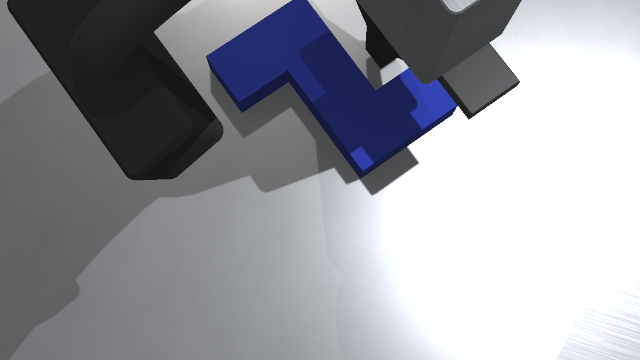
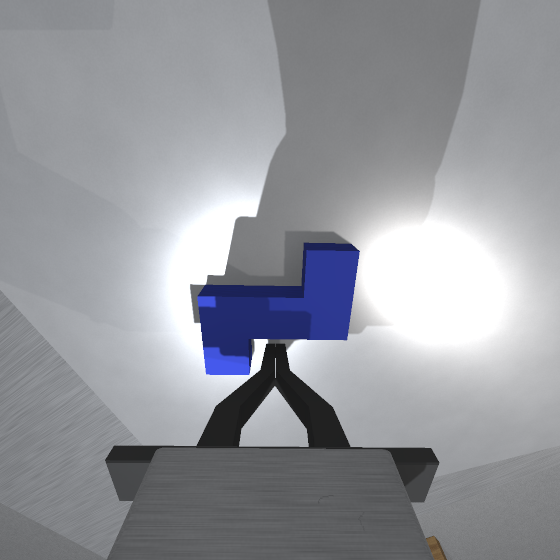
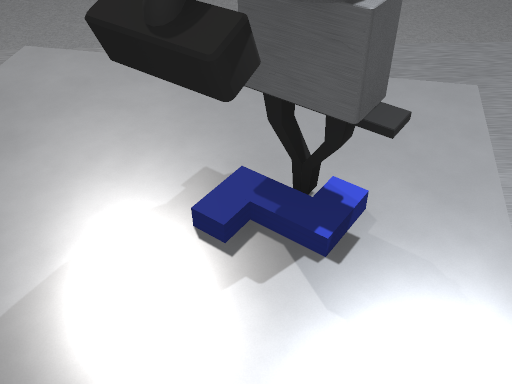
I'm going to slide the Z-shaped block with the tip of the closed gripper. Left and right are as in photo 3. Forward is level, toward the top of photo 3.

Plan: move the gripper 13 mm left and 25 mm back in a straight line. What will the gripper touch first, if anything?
The Z-shaped block
